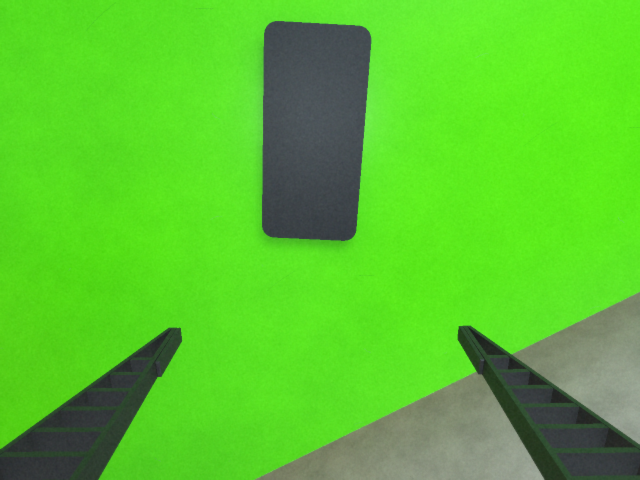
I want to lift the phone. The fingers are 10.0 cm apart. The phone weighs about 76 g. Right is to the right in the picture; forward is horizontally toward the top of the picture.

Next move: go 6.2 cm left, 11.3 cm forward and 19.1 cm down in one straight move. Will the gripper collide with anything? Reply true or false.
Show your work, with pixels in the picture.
Path of the gripper's tip: (319, 333) to (232, 55)
Height above the table: 18.2 cm to -0.8 cm
After 21.1 cm, a finger hits the phone at (310, 71).
Answer: true
